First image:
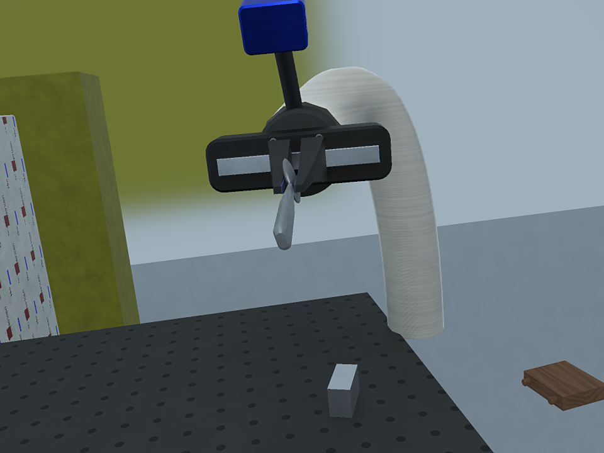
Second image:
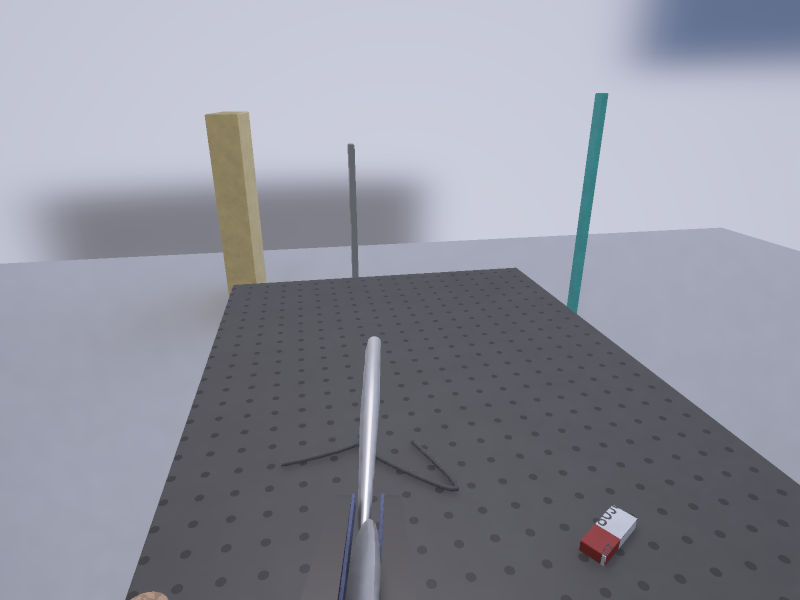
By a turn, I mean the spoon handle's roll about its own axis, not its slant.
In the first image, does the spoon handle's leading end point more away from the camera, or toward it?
toward
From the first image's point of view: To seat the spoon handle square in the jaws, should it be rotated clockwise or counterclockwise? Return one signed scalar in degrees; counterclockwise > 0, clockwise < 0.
-14
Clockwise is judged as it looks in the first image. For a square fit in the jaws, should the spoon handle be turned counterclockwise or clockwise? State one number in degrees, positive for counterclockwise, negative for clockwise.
-14
